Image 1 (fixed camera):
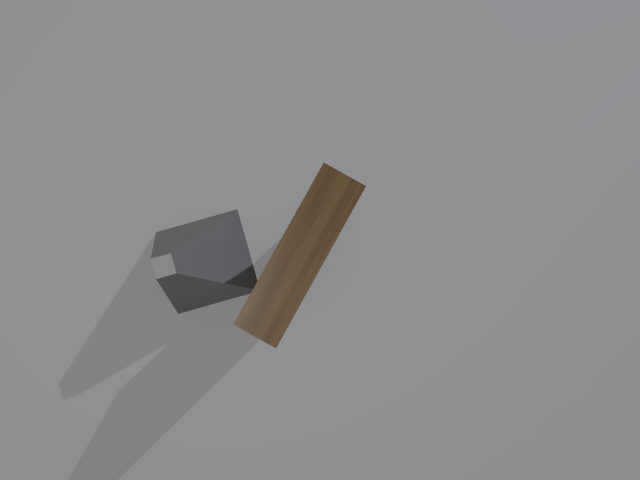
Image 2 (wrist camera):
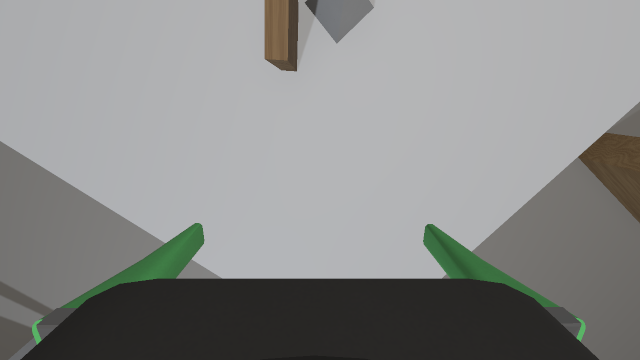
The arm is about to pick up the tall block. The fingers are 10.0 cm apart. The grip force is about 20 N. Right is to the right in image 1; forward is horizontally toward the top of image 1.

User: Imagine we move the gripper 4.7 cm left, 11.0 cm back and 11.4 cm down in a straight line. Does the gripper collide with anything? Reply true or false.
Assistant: false
